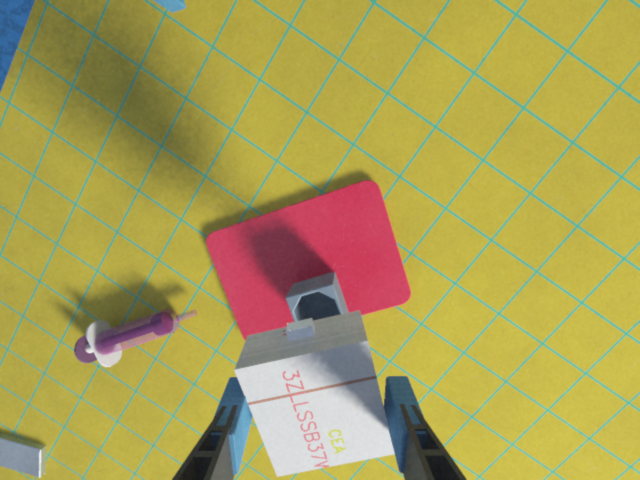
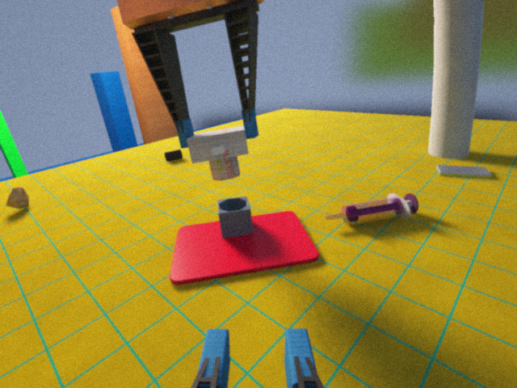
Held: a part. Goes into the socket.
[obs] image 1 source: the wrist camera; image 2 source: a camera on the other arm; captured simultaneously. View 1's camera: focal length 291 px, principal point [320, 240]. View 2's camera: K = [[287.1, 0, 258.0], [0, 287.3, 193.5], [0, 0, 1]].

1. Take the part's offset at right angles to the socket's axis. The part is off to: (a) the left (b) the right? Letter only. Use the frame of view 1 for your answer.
b
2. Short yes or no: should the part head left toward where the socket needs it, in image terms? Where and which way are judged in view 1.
Yes
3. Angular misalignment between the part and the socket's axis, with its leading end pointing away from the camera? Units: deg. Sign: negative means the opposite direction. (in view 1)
-5.1
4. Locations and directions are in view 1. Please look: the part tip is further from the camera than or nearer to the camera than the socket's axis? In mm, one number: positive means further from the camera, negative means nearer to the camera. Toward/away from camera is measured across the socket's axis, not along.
2.7
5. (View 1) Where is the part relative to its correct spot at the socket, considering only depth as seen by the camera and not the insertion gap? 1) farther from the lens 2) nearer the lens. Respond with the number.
1
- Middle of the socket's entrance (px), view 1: [316, 314]
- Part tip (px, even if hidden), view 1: [318, 343]
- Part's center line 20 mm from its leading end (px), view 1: [318, 370]
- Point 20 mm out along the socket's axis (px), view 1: [312, 329]
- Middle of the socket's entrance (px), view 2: [233, 204]
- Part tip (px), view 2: [226, 176]
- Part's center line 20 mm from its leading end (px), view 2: [222, 156]
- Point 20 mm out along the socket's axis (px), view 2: [231, 186]
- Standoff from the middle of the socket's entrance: 28.7 mm
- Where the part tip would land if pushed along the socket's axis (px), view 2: [230, 202]
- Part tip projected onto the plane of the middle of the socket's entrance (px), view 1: [323, 319]
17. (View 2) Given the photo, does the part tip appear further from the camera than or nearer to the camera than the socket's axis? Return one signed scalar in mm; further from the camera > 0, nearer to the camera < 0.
4.7
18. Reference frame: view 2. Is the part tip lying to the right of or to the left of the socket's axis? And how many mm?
Left, 2.9 mm
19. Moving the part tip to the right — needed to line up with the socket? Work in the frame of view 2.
Yes
